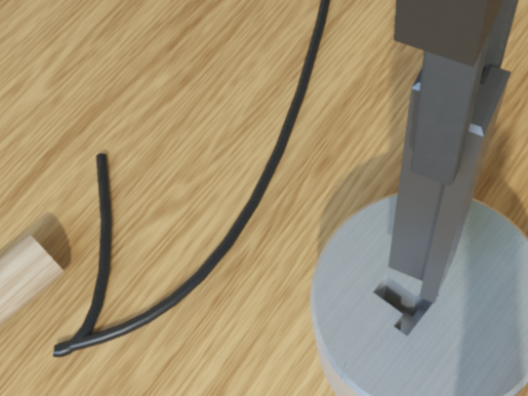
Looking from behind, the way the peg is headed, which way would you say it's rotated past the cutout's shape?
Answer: Counterclockwise.
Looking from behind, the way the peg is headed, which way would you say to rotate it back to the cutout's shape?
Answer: Clockwise.
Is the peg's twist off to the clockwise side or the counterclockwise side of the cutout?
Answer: counterclockwise
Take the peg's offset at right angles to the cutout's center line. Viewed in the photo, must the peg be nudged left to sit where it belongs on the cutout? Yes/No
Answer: Yes
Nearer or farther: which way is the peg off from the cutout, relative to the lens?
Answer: Farther
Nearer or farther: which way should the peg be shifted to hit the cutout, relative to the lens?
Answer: Nearer
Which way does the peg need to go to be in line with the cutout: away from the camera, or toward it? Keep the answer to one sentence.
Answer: It needs to go toward the camera.
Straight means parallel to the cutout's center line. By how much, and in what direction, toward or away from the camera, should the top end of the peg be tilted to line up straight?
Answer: 2° toward the camera
